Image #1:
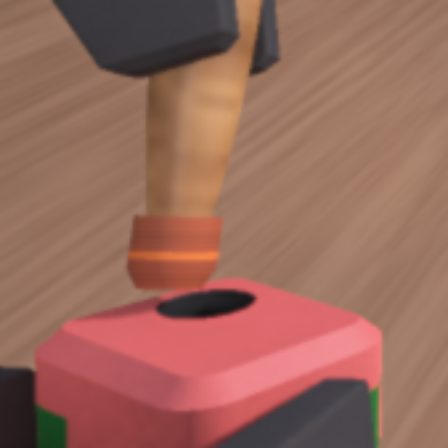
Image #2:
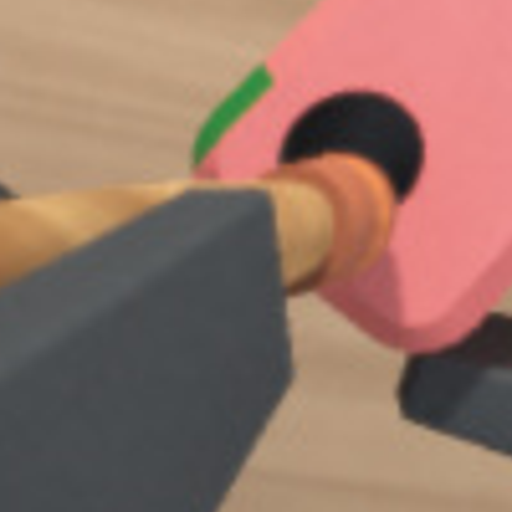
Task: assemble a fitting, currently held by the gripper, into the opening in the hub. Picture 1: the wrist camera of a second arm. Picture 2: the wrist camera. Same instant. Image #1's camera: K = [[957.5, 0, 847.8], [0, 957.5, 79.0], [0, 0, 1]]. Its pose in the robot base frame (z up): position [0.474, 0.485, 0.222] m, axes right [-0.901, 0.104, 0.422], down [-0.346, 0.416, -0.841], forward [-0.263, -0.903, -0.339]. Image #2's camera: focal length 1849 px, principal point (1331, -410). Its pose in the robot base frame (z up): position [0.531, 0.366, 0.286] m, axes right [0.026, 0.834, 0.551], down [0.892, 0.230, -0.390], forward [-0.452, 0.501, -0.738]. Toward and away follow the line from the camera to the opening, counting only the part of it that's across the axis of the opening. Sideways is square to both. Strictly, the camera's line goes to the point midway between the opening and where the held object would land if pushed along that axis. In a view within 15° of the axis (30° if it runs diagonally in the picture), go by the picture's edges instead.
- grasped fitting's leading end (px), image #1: (169, 288)
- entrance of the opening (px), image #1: (207, 303)
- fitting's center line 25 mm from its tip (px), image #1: (198, 80)
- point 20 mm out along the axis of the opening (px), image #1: (206, 141)
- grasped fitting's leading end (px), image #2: (352, 214)
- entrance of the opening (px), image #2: (351, 159)
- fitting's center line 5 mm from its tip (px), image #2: (315, 223)
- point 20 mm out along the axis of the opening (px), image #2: (278, 202)
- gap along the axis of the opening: 2.3 mm
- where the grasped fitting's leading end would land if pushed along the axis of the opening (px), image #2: (360, 208)
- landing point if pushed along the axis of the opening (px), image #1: (169, 307)

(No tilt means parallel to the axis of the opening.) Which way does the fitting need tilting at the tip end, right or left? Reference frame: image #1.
Right

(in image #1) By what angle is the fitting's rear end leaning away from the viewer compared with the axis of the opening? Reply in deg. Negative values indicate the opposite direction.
15

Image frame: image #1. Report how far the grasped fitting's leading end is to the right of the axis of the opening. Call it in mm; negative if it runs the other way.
-3.7

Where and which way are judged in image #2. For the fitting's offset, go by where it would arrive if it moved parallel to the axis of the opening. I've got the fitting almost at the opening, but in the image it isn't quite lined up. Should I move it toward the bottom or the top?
top

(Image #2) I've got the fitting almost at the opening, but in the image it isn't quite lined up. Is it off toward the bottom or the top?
bottom
